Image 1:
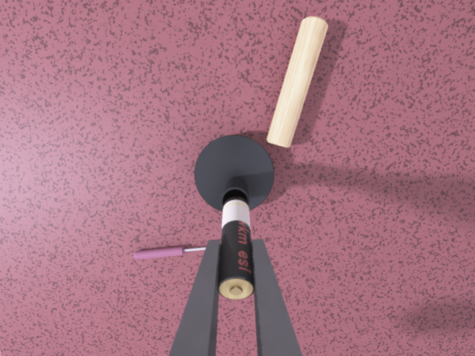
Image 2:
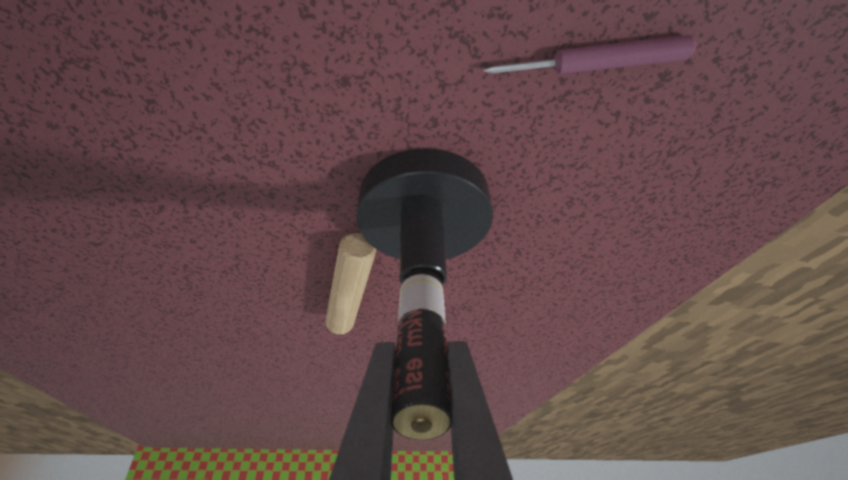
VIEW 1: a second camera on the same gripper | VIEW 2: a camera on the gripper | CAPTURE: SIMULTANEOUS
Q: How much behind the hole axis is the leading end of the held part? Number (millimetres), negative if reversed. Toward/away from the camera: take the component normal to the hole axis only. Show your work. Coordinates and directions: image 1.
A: Image 1: leading end at (236,206), hole at (235,201)
Image 2: leading end at (421,285), hole at (423,279)
Let g be the gap along the axis, d the offset away from image 1's camera, and s the offset to the right in image 1
s ≈ 0.9 mm
In image 1 it looks 3.7 mm out along the axis: 0.29 g + 0.96 d - 0.01 s = 3.7
In image 2 it looks 2.8 mm out along the axis: 0.84 g - 0.54 d - 0.04 s = 2.8
Solving: g = 4.9 mm, d = 2.4 mm
=> 2.4
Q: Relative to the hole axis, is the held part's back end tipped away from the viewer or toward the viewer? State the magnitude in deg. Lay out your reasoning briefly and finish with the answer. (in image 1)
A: Leading end at (236,206)
50 mm back along its center line: (236,263)
If it were straight, that would be at (234,236)
The difference has a component of 30.2 px away from the viewer
At about 1.74 px/mm, that's 30.2 / 1.74 = 17.4 mm
Its back end leans asin(17.4 / 50) = 20° that way, so its leading end points toward the viewer
=> away, 20°
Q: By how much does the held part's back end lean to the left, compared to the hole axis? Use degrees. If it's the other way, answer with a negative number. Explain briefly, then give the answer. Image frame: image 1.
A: Leading end at (236,206)
50 mm back along its center line: (236,263)
If it were straight, that would be at (234,236)
The difference has a component of 3.2 px to the right
At about 1.89 px/mm, that's 3.2 / 1.89 = 1.7 mm
Its back end leans asin(1.7 / 50) = 2° that way, so its leading end points to the left
=> -2
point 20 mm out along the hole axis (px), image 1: (234,210)
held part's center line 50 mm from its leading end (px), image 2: (421,380)
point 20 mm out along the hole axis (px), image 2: (424,319)
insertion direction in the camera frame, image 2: [-0.02, -0.78, 0.62]
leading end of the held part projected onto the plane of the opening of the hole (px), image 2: (421,276)
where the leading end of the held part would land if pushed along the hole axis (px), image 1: (236,204)
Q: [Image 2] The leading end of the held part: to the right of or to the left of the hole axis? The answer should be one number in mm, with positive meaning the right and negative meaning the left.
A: -0.7
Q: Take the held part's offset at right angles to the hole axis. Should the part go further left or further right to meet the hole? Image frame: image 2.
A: right
